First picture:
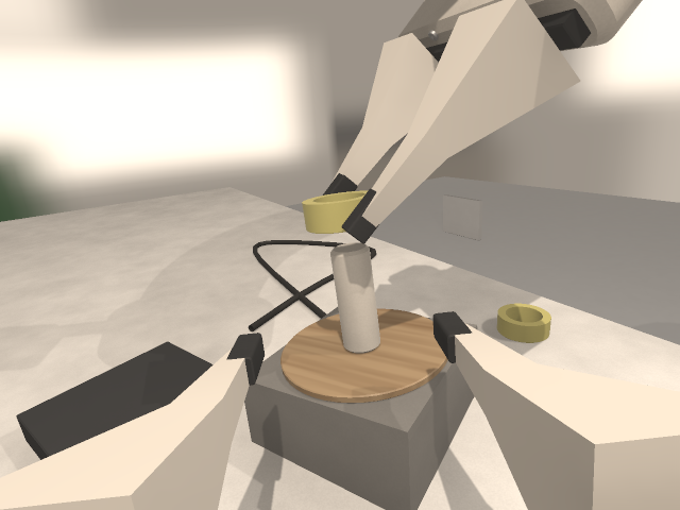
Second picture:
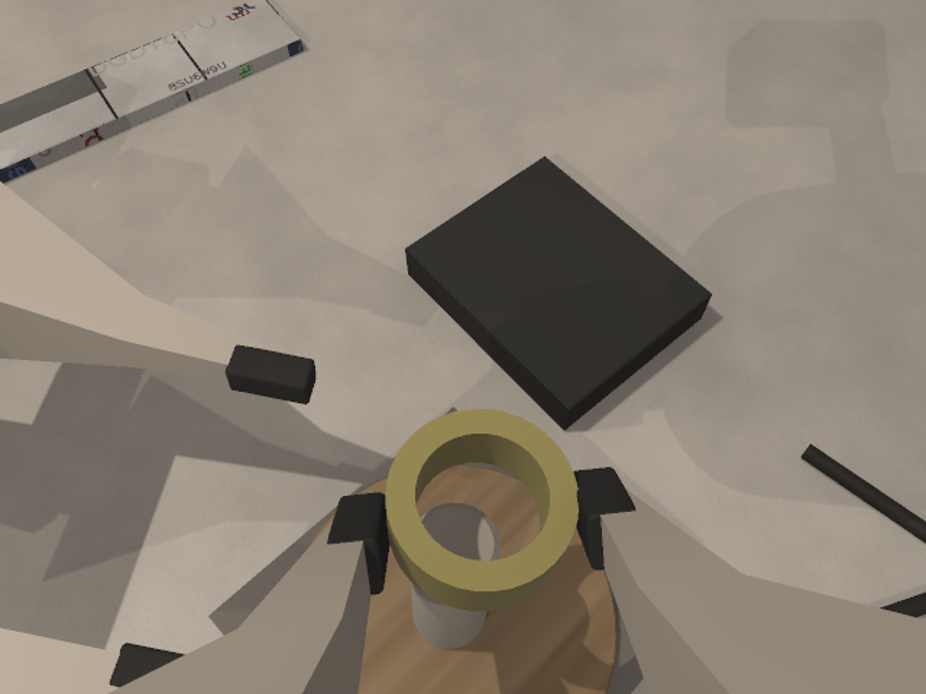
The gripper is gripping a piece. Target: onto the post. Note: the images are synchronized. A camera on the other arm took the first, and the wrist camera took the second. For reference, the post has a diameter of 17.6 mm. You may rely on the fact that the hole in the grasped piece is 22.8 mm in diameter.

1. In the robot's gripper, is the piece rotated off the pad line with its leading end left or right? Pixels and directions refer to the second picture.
Left
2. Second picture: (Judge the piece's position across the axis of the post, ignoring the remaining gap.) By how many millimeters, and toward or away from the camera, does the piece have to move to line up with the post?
1.4 mm toward the camera.
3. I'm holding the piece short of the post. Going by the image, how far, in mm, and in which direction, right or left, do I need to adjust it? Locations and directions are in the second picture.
3.5 mm, left
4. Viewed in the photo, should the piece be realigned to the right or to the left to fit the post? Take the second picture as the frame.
Left
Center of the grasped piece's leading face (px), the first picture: (342, 224)
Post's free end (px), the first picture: (349, 247)
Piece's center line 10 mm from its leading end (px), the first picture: (339, 202)
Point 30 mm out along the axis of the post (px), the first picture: (340, 179)
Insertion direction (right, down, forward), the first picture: [0.13, 0.95, 0.28]
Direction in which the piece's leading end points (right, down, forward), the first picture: [0.13, 0.96, 0.26]
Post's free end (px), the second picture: (455, 543)
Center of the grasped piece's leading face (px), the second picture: (477, 520)
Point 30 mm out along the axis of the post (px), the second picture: (461, 478)
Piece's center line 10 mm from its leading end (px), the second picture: (481, 499)
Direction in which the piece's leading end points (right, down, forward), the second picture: [-0.06, 0.54, 0.84]
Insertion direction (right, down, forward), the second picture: [-0.04, 0.55, 0.84]
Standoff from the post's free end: 9.7 mm
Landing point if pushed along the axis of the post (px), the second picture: (474, 538)
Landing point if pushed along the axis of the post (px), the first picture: (345, 245)
